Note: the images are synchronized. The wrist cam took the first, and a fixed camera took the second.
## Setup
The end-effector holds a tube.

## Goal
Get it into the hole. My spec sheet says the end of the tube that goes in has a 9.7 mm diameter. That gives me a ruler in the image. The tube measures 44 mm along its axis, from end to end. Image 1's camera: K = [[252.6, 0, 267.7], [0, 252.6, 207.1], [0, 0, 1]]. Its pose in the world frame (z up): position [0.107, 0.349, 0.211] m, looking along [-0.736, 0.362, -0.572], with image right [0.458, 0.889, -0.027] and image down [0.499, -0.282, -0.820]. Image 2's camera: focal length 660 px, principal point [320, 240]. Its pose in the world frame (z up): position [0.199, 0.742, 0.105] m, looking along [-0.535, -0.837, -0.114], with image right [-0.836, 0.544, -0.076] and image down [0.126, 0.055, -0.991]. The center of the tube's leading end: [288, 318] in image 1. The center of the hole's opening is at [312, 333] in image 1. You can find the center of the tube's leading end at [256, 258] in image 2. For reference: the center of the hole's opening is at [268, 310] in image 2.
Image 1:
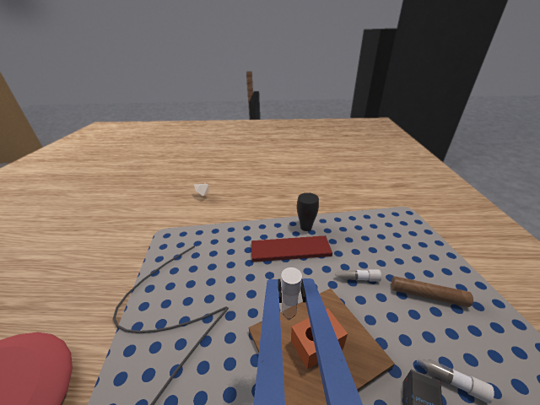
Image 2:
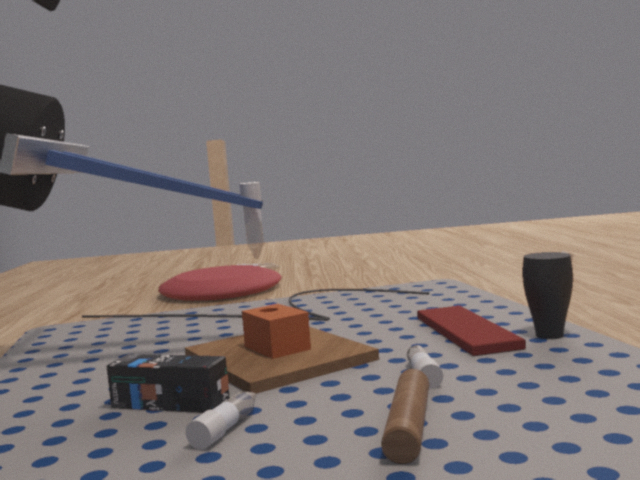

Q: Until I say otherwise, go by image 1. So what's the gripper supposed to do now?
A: Move the tube 17.6 mm right and 7.6 mm away from the camera. Then slide it straight in.

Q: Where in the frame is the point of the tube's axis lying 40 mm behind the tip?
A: [291, 279]

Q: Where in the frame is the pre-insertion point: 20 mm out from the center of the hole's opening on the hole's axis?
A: [315, 318]

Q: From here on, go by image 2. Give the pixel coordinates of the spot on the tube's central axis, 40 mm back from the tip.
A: [249, 189]

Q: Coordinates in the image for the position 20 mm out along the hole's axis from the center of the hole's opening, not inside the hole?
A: [265, 274]

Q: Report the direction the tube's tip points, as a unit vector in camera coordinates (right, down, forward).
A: [0.09, 0.99, 0.13]

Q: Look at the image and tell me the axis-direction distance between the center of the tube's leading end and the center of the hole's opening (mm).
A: 27.2 mm

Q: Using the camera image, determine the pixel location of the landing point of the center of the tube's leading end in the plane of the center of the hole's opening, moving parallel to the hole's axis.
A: [261, 303]

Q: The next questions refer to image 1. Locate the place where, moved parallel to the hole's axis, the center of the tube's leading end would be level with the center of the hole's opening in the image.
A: [287, 339]

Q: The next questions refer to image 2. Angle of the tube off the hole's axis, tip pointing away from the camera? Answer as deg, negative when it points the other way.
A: 1.0
